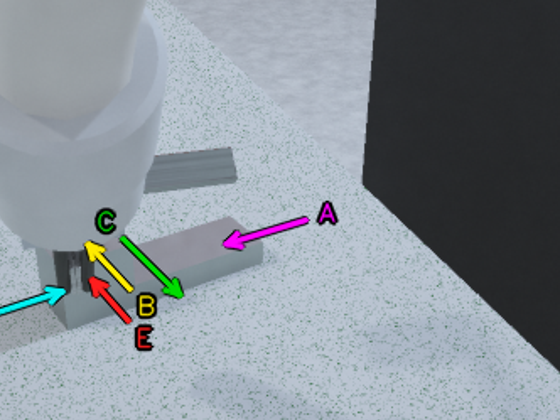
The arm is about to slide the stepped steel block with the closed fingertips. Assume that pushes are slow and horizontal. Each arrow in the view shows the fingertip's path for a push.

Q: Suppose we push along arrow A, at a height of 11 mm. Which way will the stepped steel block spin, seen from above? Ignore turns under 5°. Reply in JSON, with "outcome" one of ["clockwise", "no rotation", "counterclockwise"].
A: {"outcome": "no rotation"}
